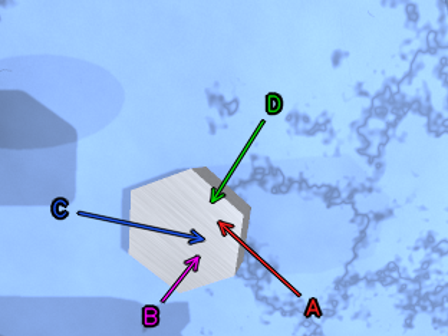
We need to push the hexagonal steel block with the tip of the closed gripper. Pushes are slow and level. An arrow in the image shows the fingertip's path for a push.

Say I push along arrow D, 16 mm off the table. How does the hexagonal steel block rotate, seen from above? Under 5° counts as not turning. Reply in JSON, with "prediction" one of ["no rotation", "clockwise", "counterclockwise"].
{"prediction": "no rotation"}
